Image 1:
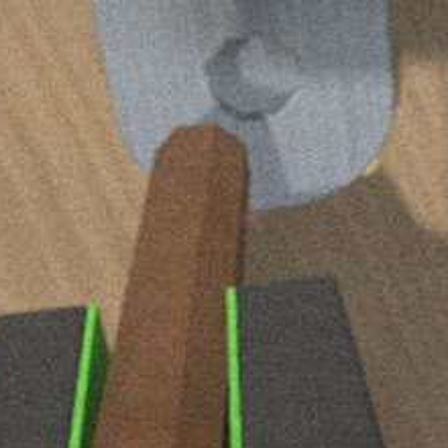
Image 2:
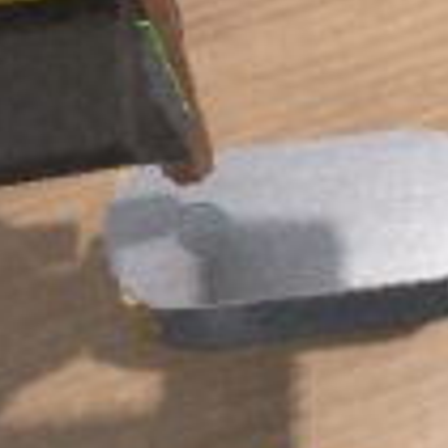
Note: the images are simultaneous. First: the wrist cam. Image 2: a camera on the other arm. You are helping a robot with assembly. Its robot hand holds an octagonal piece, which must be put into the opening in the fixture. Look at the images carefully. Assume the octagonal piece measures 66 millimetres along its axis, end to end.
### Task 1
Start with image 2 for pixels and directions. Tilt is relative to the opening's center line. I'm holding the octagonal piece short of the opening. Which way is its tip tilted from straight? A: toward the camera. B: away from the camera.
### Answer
A
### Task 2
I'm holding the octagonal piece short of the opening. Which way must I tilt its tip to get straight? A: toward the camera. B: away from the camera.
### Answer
B
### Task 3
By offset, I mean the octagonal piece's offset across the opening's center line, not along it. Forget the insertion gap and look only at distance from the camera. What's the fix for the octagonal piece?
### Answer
Move it toward the camera.
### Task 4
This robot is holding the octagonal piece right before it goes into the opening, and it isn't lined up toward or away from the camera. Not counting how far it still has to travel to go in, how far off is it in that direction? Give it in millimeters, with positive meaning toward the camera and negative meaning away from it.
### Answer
-5.8 mm
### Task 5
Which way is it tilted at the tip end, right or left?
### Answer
right
